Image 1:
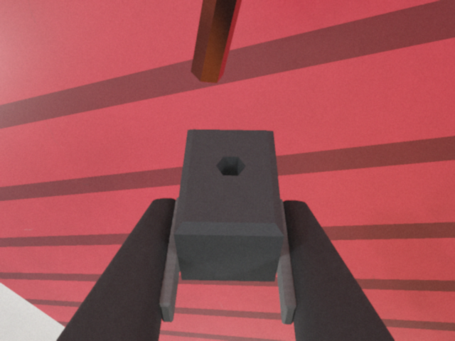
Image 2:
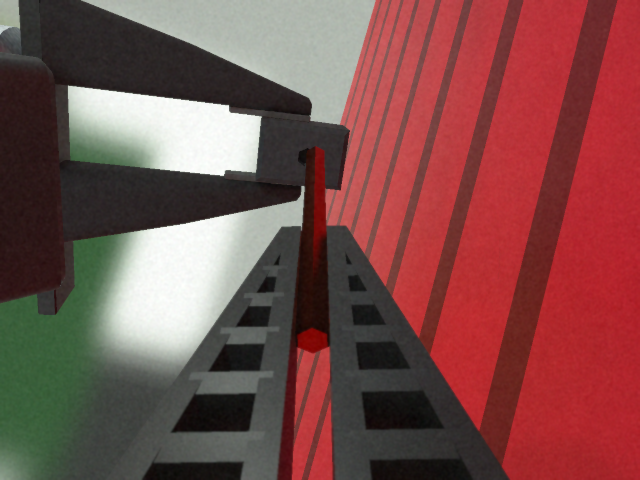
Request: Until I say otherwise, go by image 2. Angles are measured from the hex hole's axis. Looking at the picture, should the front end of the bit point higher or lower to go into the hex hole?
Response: lower

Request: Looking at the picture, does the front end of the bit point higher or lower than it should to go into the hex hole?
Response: higher

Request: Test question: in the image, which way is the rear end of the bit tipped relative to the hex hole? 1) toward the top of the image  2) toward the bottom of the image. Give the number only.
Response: 2

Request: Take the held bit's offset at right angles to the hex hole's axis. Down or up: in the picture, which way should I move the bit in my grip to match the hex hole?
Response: down

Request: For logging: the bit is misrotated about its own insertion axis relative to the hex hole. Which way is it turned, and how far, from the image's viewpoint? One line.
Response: counterclockwise 9 degrees

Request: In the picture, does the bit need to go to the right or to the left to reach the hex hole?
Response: It needs to go to the left.

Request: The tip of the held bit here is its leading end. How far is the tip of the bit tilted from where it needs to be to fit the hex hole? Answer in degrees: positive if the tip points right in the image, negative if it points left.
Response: +5°

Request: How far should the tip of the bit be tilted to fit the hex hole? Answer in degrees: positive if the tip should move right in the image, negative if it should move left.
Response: -5°
